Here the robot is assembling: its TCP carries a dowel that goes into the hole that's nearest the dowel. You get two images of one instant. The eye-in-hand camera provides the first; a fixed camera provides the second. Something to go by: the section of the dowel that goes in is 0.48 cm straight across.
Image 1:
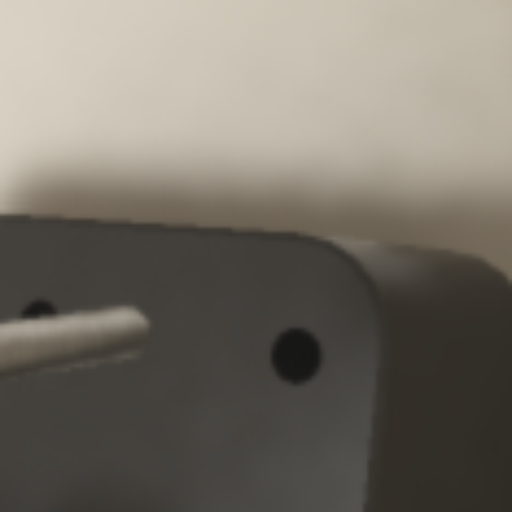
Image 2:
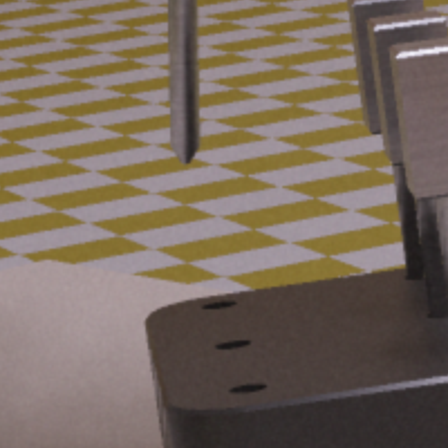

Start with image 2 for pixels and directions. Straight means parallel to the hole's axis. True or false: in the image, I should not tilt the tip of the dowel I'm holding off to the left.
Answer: True

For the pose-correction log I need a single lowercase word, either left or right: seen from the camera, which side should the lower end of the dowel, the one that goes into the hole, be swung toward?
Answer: right

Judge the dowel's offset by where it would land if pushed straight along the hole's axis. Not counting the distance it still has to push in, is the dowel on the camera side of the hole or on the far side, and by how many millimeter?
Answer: On the camera side, 2 mm.

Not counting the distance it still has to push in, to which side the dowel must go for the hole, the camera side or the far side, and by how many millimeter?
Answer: To the far side, 2 mm.

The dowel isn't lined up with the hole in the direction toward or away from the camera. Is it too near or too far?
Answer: Too near

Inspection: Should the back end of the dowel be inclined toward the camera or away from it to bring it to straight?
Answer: The back end should be inclined 3° away from the camera.

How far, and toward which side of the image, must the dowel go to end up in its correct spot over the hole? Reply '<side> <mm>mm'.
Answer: right 2mm

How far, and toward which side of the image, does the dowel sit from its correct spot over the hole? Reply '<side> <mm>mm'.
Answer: left 2mm
